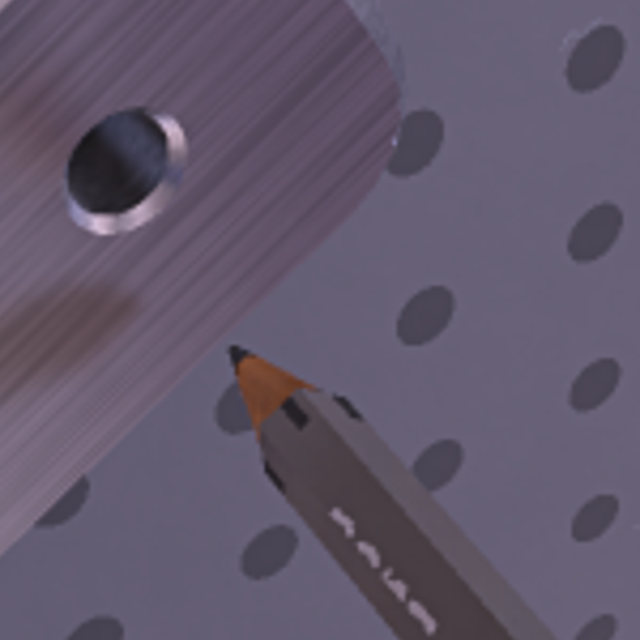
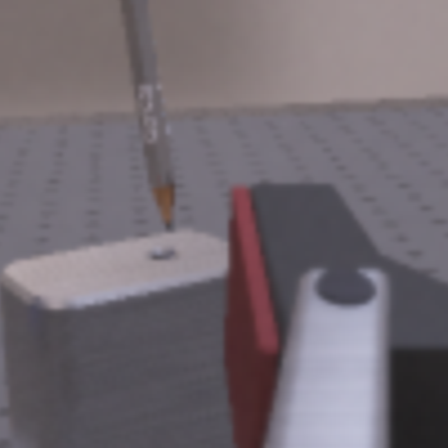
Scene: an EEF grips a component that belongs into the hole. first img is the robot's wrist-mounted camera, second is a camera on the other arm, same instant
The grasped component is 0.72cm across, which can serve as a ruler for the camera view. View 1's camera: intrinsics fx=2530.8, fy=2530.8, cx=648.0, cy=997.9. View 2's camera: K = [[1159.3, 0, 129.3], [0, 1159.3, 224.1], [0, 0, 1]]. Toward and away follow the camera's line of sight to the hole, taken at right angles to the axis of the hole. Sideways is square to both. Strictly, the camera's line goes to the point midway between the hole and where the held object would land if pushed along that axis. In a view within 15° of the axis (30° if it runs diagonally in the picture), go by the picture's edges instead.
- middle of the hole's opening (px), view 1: (125, 171)
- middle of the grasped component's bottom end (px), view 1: (233, 349)
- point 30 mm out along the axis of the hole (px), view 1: (377, 439)
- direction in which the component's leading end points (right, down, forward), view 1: [-0.50, -0.63, 0.59]
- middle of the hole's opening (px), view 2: (162, 253)
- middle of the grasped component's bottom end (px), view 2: (169, 232)
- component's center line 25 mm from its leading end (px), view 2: (154, 131)
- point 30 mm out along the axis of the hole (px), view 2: (158, 138)
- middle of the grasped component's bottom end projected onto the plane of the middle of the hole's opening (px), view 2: (171, 265)
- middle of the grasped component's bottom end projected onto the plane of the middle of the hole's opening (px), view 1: (167, 278)
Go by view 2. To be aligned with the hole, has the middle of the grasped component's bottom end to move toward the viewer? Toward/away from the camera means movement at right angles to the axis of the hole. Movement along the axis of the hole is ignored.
no
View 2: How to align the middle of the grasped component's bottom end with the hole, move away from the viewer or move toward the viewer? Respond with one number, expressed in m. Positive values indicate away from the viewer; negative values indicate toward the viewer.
0.0098
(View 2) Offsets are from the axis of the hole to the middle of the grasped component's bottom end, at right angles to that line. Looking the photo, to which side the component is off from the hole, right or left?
Right
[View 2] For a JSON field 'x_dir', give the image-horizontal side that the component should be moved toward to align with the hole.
left
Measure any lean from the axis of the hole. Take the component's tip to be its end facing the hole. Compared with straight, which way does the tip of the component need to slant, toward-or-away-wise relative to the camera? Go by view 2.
Away from the camera
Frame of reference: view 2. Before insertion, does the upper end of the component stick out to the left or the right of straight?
left
